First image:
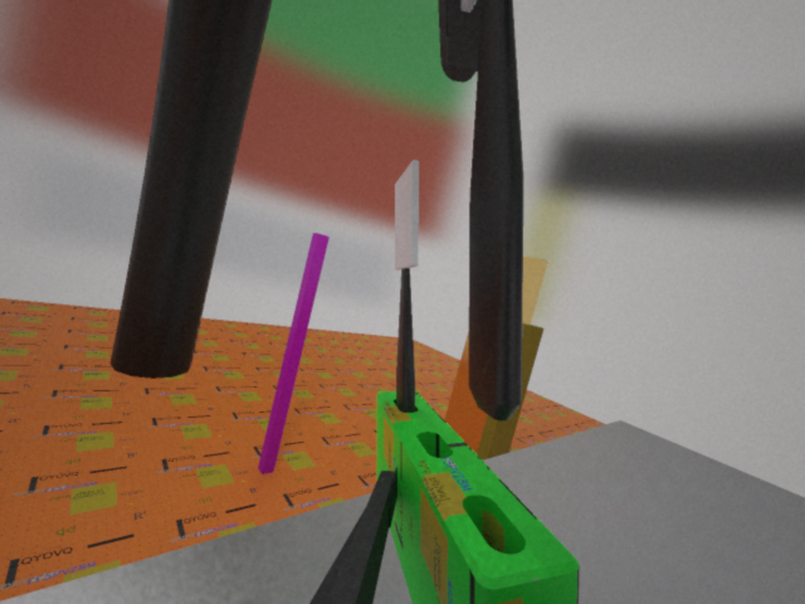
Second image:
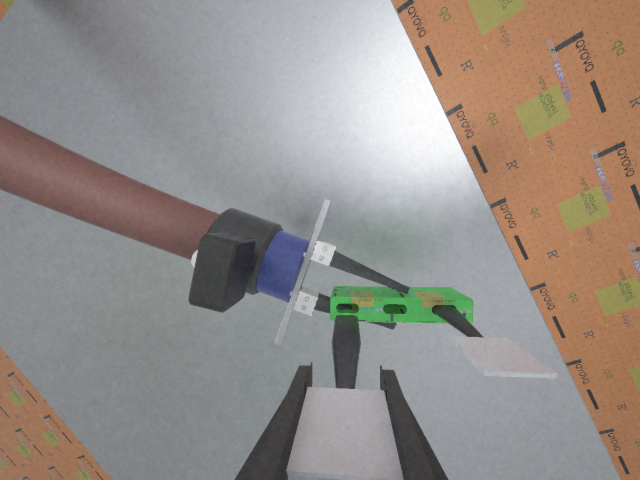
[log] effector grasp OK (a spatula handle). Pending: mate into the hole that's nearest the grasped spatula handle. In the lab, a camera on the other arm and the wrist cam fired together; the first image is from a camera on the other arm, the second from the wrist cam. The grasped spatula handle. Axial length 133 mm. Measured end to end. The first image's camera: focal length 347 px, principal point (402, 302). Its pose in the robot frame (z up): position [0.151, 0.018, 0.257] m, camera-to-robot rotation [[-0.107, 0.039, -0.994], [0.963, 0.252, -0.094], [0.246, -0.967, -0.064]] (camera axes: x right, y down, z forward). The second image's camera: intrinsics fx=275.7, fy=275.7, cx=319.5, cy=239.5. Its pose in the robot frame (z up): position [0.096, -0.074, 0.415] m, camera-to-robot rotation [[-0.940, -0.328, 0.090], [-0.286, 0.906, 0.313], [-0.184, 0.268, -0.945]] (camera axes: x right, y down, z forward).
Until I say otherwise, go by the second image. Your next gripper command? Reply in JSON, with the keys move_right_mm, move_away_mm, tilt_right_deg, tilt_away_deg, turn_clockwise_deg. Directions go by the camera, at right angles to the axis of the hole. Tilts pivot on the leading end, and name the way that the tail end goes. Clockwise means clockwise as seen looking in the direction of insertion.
{"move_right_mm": 0.5, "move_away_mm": 0.2, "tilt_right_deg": 0, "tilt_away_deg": 0, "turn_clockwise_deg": 0}
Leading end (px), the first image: (492, 412)
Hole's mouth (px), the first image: (491, 520)
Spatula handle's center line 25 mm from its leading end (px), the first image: (493, 293)
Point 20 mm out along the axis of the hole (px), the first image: (492, 429)
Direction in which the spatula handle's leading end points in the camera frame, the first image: [0.00, 1.00, 0.03]
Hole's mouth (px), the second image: (347, 308)
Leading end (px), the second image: (346, 317)
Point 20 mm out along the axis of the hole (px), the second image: (347, 315)
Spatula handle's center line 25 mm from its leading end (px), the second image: (346, 329)
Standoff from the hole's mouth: 23.9 mm
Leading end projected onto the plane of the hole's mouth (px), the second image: (347, 308)
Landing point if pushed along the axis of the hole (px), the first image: (491, 522)
